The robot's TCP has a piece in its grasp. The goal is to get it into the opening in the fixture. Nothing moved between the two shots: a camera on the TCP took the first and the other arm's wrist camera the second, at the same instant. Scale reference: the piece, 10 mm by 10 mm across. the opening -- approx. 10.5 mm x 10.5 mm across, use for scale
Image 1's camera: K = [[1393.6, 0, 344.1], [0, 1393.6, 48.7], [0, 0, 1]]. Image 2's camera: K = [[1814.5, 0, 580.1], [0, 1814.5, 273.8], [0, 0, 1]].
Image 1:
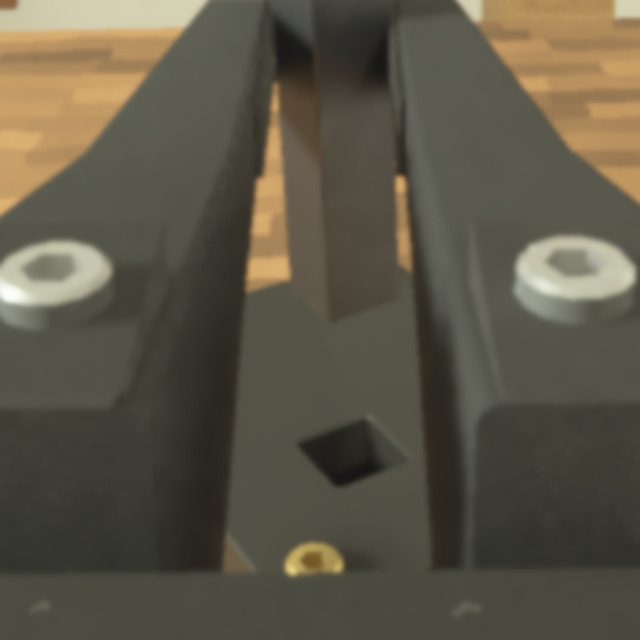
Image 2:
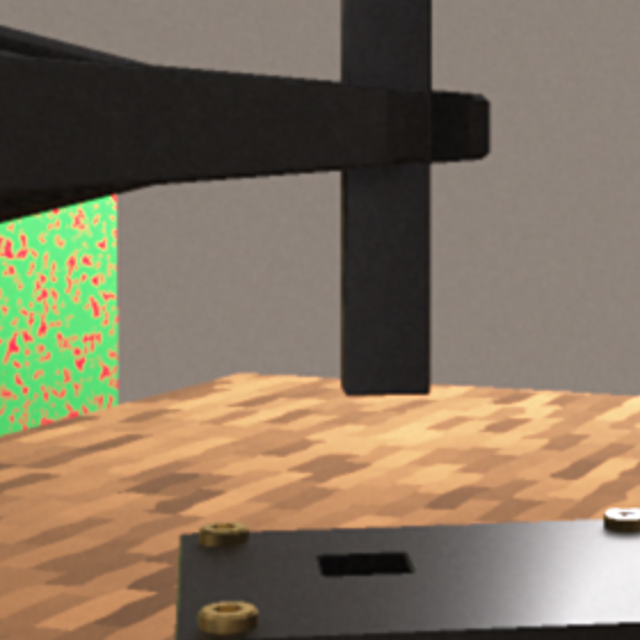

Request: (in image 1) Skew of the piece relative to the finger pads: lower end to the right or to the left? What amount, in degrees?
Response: Right, 2°
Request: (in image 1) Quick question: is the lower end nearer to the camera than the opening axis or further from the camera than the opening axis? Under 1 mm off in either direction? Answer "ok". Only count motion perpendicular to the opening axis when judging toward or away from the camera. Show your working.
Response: Image 1: lower end at [344, 293], opening at [353, 449]
Image 2: lower end at [384, 391], opening at [365, 564]
Let g be the gap along the axis, d the offset away from image 1's camera, and s the offset to the right in image 1
s ≈ -0.7 mm
In image 1 it looks 18.2 mm out along the axis: 0.8 g + 0.6 d = 18.2
In image 2 it looks 2.2 mm across the axis (right is positive): 0.9 d - 0.43 s = 2.2
Solving: g = 21.2 mm, d = 2.1 mm
=> Further
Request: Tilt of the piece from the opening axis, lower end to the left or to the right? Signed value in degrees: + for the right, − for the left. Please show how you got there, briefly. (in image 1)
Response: Lower end at [344, 293]
30 mm back along its center line: [332, 62]
If it were straight, that would be at [340, 61]
The difference has a component of 7.7 px to the left
At about 8.86 px/mm, that's 7.7 / 8.86 = 0.9 mm
Its back end leans asin(0.9 / 30) = 2° that way, so its lower end points to the right
=> +2
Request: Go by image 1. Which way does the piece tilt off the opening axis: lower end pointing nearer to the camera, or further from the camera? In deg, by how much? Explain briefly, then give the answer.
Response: If it were straight, the piece would be seen about 59° from end-on
It's seen about 59° from end-on
Its back end leans 59 - 59 = 0°
=> 0°
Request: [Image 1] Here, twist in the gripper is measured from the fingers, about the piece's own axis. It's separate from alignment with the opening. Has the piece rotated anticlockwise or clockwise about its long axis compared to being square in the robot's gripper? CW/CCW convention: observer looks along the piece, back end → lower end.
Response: Anticlockwise
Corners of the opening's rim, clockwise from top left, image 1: [295, 441], [366, 414], [411, 458], [338, 487]
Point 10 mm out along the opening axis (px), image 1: [352, 381]
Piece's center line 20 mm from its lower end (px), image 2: [385, 224]
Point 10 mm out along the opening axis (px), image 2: [365, 482]
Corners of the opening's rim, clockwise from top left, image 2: [318, 555], [404, 552], [413, 572], [324, 576]
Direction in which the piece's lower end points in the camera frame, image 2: [-0.01, 1.00, 0.05]
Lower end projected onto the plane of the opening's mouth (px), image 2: [383, 564]
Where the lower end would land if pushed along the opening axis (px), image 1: [346, 439]
